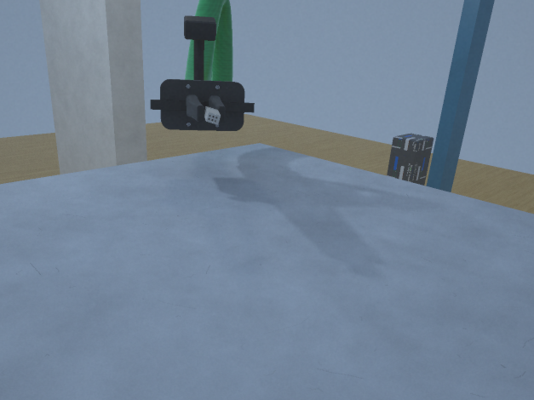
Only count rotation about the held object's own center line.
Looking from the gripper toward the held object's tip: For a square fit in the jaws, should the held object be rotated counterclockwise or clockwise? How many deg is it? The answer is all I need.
Clockwise, 14.8 degrees
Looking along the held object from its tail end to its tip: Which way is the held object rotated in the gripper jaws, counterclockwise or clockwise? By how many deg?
Counterclockwise, 14.8 degrees
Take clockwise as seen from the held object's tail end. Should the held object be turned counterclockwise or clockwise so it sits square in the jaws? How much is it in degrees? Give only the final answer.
Clockwise, 14.8 degrees
